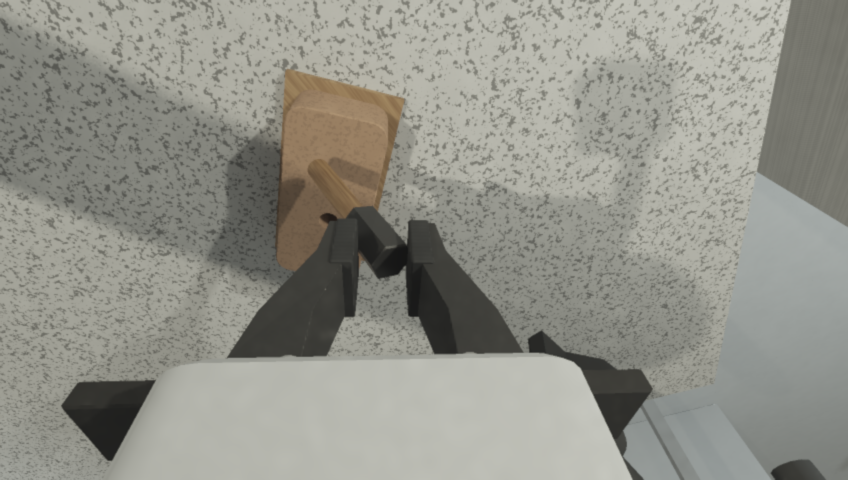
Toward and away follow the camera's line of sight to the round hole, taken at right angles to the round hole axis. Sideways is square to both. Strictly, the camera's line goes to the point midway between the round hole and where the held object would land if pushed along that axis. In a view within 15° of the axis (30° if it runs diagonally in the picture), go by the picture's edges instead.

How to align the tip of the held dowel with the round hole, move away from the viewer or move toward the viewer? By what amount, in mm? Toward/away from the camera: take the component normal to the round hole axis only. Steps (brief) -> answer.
Tip at (318, 168), round hole at (328, 221)
Gap along the axis ≈ 11.4 mm
Pushed straight in, it lands at (321, 158)
Its miss has a component of 58.9 px toward the viewer
Scale that way ≈ 1.69 px/mm
Offset = 58.9 / 1.69 = 34.9 mm
Final answer: 34.9 mm away
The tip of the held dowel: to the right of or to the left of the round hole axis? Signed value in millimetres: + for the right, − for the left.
-10.9
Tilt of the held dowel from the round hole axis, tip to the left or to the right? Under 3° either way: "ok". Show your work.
Tip at (318, 168)
50 mm back along its center line: (365, 228)
If it were straight, that would be at (297, 233)
The difference has a component of 64.7 px to the right
At about 2.82 px/mm, that's 64.7 / 2.82 = 22.9 mm
Its rear end leans asin(22.9 / 50) = 27° that way, so its tip points to the left
Final answer: left
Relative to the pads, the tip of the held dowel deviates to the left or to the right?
left
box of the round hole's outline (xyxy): [318, 213, 338, 228]
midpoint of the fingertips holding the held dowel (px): (382, 246)
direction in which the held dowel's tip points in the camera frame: [-0.53, -0.56, 0.63]
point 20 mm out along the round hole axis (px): (323, 243)
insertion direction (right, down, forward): [-0.08, -0.60, 0.79]
